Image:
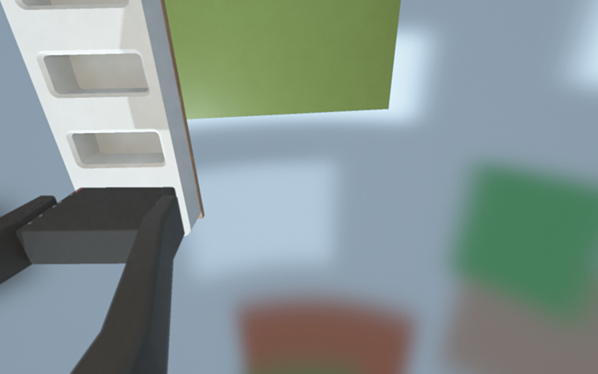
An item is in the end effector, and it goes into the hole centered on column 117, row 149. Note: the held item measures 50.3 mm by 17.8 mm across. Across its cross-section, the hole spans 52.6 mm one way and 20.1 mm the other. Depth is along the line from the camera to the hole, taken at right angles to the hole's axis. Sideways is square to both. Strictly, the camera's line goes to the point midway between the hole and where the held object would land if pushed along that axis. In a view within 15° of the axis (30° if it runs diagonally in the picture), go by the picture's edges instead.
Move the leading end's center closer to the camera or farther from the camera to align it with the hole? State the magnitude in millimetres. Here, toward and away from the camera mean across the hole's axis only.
farther, 5.9 mm
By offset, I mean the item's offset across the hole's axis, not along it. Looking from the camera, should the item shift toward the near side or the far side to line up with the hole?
Far side
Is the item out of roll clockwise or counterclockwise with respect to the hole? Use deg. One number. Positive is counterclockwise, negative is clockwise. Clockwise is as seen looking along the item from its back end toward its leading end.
-1
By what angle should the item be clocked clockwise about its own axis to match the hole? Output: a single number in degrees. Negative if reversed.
-1
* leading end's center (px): (131, 201)
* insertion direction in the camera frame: [0.00, -0.44, 0.90]
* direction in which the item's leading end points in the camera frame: [-0.01, -0.44, 0.90]
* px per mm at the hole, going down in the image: 1.8
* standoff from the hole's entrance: 31.5 mm
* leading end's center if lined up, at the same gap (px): (83, 169)
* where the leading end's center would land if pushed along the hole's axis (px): (156, 177)
